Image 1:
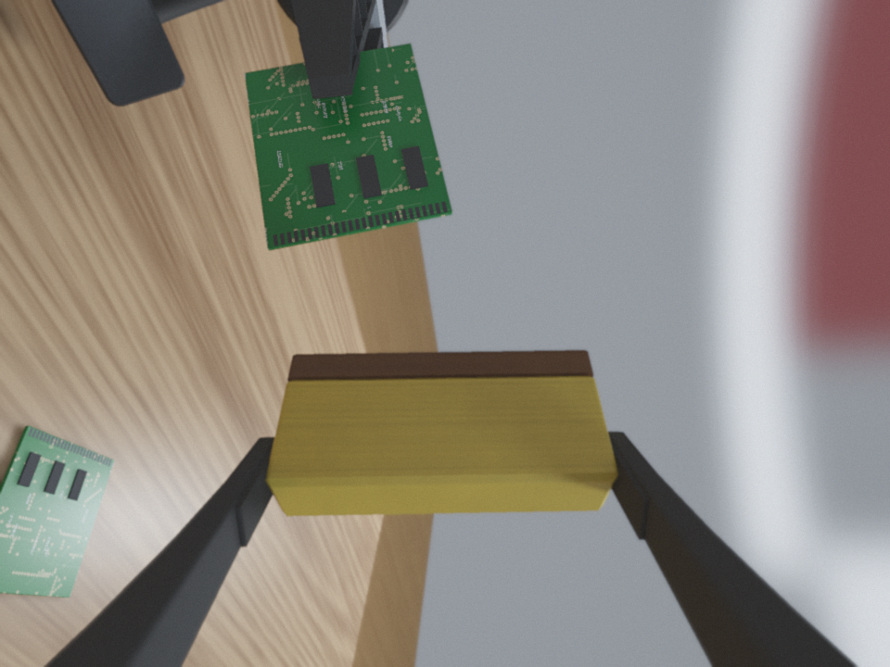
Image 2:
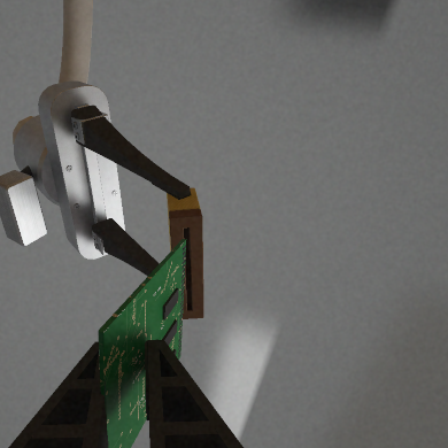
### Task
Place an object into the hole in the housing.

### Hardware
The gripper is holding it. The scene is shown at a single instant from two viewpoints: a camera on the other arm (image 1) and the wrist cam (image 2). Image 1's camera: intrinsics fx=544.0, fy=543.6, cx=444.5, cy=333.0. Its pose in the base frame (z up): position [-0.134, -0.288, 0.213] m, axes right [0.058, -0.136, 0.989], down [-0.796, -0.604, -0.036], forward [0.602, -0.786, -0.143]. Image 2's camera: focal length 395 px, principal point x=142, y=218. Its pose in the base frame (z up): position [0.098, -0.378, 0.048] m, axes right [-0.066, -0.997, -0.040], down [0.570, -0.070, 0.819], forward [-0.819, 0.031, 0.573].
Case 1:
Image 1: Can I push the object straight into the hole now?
Not yet. Swing the object's tail end 14° right and 23° to the far side, pivoting on its leading end. Roll it 3° counterclockwise, as seen from its tail end. Move the object 23.3 mm right and 4.1 mm to the far side. Then slide it straight in.
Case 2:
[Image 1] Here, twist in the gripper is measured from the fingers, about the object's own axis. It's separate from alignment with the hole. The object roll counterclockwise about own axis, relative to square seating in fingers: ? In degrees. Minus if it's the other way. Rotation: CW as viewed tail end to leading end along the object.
-2
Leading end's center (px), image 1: x=361, y=231
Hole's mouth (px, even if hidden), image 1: x=440, y=371
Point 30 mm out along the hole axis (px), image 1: x=439, y=286
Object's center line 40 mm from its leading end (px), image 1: x=340, y=119
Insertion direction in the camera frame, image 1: [0.02, 0.75, -0.66]
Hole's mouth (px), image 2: x=188, y=272
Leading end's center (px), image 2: x=181, y=300
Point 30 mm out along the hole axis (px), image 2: x=194, y=311
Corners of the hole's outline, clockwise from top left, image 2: x=183, y=228, x=189, y=227, x=192, y=310, x=187, y=310
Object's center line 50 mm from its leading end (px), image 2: x=126, y=382
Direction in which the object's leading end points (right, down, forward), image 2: [0.42, -0.31, 0.85]
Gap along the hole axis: 46.8 mm
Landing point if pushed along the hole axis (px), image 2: x=173, y=238
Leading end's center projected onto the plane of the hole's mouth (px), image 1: x=344, y=356
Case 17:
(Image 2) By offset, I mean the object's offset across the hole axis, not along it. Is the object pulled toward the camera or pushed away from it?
pulled
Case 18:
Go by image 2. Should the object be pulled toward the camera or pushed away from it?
pushed
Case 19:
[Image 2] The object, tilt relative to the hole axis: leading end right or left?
Right
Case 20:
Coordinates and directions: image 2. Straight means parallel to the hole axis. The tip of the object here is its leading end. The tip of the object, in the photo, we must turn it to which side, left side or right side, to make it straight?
left
